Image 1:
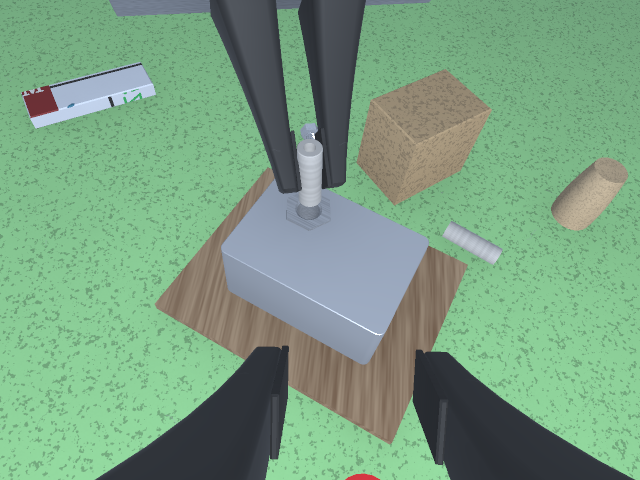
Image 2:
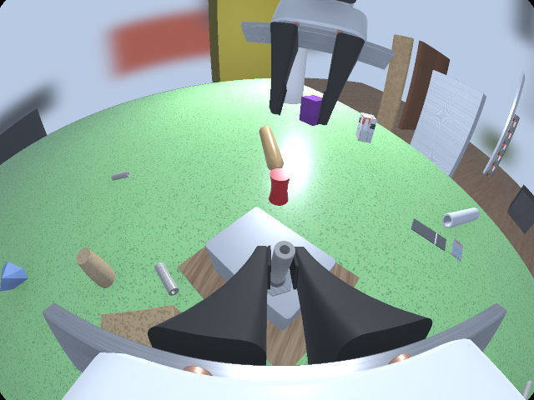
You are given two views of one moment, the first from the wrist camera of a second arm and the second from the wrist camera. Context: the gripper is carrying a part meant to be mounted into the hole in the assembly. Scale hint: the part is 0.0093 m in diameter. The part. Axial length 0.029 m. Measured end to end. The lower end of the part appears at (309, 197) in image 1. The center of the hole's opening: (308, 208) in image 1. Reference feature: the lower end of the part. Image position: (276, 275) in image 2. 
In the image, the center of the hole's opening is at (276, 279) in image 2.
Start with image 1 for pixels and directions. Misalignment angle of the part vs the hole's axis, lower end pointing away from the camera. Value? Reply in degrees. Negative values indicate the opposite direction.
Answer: -1
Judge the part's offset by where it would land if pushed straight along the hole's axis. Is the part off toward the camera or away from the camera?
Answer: away from the camera
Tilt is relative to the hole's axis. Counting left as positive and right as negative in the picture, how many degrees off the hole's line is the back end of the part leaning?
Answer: 4°
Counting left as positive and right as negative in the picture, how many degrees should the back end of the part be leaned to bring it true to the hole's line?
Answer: -4°
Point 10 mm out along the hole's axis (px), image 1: (310, 194)
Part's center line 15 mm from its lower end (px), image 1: (309, 173)
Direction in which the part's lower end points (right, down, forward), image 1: [-0.02, 0.55, 0.83]
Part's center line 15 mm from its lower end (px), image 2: (280, 263)
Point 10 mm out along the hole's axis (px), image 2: (277, 271)
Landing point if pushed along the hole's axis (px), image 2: (276, 280)
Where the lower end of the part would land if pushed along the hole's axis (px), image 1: (308, 207)
